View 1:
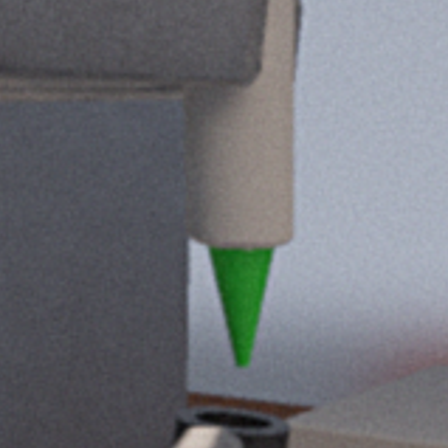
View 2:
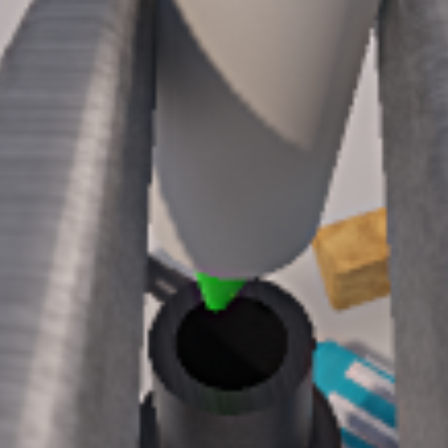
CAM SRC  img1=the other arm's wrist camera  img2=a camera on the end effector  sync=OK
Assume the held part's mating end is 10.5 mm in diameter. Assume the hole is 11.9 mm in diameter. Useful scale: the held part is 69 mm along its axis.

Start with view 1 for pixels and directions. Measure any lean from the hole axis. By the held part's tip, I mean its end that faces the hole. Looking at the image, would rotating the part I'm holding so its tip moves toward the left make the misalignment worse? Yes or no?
No

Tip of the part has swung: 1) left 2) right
2

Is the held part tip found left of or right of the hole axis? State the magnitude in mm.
0.3 mm right

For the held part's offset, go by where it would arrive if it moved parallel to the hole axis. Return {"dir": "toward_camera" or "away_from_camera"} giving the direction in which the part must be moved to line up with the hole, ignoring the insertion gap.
{"dir": "toward_camera"}

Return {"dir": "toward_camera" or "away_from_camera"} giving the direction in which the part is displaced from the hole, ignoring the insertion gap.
{"dir": "away_from_camera"}

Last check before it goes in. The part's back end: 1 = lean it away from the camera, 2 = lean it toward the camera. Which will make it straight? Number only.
1

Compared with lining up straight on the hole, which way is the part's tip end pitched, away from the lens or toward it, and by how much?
Away from the lens, 4°
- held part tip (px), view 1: x=242, y=366
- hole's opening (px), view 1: x=234, y=420
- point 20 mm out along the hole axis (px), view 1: x=249, y=292
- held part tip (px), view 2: x=216, y=301
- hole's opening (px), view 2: x=231, y=342
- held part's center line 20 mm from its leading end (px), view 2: x=232, y=202
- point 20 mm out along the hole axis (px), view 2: x=228, y=236
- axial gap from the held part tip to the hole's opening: 8.3 mm
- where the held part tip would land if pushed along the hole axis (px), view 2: x=218, y=342
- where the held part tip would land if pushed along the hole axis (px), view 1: x=236, y=418
